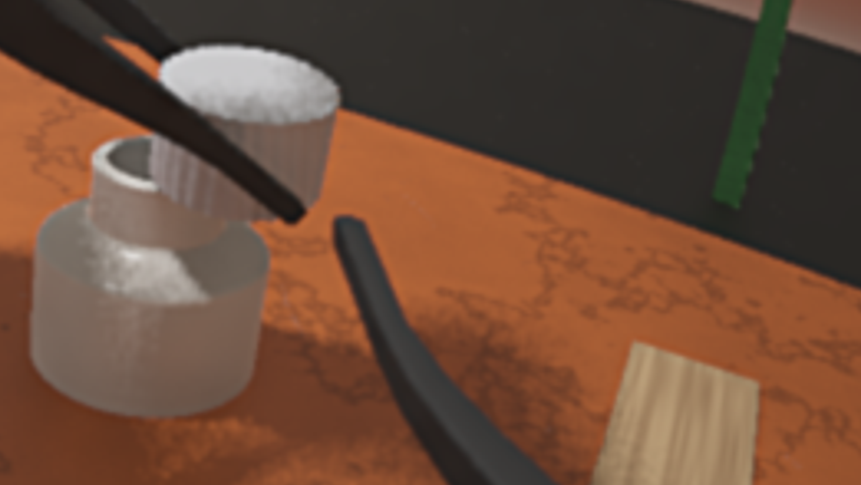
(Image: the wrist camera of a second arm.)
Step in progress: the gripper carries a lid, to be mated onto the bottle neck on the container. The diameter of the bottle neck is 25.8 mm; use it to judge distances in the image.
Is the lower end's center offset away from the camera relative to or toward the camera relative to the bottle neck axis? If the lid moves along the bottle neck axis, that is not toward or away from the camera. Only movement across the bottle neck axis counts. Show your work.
Lower end at (236, 176), bottle neck at (162, 160)
Gap along the axis ≈ 1.6 mm
Pushed straight on, it lands at (235, 184)
Its miss has a component of 15.6 px toward the camera
Scale that way ≈ 2.15 px/mm
Offset = 15.6 / 2.15 = 7.3 mm
Answer: Toward
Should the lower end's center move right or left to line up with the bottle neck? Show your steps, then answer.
Lower end at (236, 176), bottle neck at (162, 160)
Gap along the axis ≈ 1.6 mm
Pushed straight on, it lands at (235, 184)
Its miss has a component of 74.8 px right
Scale that way ≈ 5.45 px/mm
Offset = 74.8 / 5.45 = 13.7 mm
Answer: Left
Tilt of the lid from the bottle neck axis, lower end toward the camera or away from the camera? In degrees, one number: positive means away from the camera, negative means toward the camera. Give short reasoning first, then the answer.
If it were straight, the lid would be seen about 67° from end-on
It's seen about 62° from end-on
Its top leans 67 - 62 = 5° toward the camera, so its lower end points away from the camera
Answer: 5
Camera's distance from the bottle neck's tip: 20.8 cm
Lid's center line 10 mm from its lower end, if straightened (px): (242, 124)
